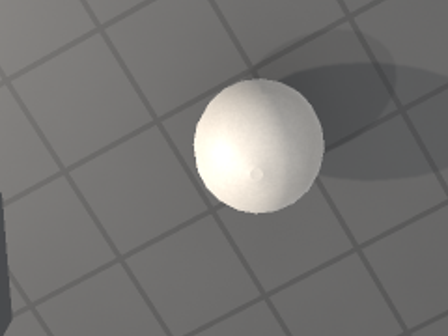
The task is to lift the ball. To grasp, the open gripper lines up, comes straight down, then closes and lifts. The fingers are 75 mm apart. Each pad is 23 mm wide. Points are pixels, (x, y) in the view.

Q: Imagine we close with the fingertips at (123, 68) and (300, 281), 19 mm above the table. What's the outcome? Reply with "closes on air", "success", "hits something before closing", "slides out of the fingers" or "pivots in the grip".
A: success
